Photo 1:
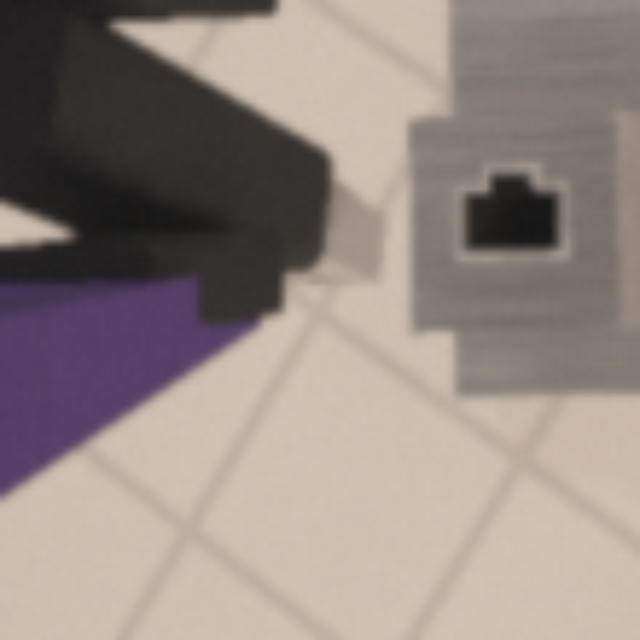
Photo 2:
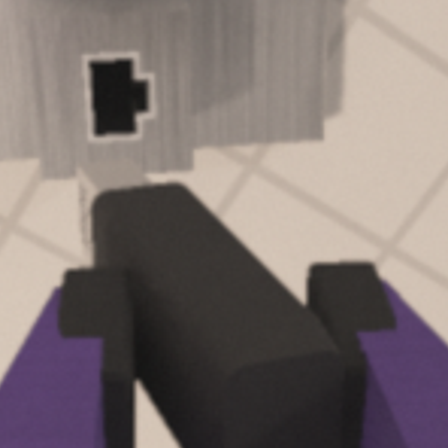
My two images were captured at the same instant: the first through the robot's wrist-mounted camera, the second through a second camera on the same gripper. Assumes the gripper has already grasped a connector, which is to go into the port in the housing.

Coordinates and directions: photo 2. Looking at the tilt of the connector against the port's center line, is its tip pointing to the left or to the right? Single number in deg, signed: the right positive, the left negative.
-13
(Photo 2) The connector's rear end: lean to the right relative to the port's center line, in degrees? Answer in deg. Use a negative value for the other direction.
+13
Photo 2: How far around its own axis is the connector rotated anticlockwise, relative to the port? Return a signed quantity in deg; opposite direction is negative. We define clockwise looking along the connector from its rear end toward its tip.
-1
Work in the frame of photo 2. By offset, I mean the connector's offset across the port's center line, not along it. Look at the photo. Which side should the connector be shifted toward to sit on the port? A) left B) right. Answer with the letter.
B
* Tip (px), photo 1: [329, 250]
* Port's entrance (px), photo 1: [512, 221]
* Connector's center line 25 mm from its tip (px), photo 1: [192, 183]
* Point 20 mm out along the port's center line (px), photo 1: [440, 220]
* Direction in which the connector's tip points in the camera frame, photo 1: [0.27, 0.31, 0.91]
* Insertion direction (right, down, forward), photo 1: [0.26, 0.08, 0.96]
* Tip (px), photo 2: [105, 206]
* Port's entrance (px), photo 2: [113, 97]
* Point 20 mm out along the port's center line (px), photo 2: [119, 138]
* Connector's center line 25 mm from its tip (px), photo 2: [169, 288]
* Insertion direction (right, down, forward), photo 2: [-0.09, -0.51, 0.86]
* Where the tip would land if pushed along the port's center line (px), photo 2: [94, 98]
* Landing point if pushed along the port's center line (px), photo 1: [512, 248]
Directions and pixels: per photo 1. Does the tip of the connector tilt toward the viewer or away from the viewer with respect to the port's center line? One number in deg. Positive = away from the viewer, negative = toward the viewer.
-1
